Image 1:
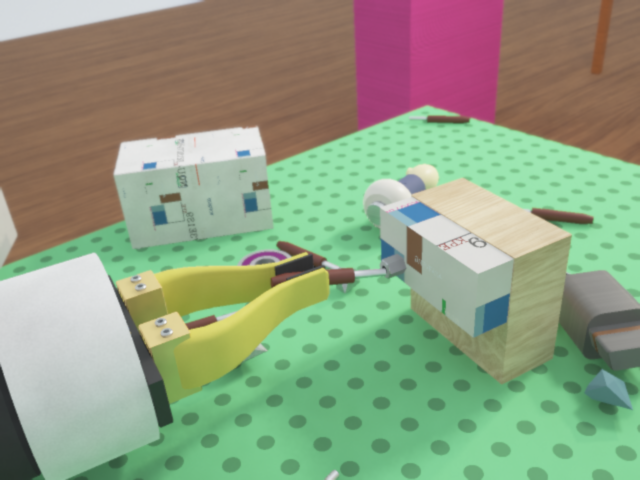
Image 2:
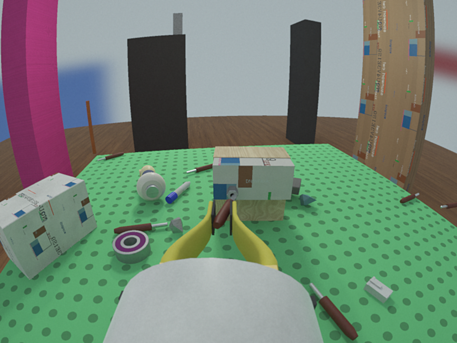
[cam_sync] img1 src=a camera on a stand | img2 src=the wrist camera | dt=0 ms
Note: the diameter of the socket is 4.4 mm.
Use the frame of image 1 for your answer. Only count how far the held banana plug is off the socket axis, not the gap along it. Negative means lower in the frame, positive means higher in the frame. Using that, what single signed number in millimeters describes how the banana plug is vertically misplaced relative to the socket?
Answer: -1.4 mm

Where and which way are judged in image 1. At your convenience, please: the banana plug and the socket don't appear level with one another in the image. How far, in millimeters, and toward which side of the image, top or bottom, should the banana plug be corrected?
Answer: Toward the top, 1.4 mm

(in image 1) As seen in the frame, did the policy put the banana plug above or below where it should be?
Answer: Below

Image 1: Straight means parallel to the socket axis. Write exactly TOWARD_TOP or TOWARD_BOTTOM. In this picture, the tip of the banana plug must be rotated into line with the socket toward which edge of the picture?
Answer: TOWARD_TOP

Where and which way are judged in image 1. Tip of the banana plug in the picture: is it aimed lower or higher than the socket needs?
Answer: lower

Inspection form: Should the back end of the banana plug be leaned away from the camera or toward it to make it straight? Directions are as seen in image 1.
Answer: The back end should be leaned 4° toward the camera.

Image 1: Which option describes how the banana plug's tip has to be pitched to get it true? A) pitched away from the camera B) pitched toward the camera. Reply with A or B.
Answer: A

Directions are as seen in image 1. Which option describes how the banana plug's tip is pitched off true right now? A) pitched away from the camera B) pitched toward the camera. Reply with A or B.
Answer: B
